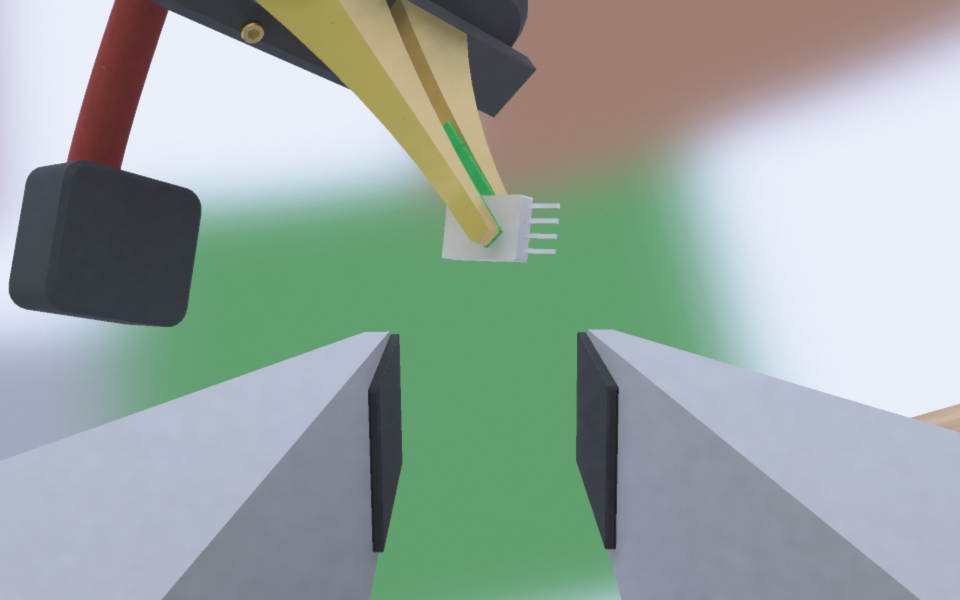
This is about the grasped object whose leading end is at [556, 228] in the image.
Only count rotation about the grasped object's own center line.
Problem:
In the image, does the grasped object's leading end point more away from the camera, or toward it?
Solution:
Toward
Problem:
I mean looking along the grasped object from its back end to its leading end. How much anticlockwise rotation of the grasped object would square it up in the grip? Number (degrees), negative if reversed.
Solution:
5
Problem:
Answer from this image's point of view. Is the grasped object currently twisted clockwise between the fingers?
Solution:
No
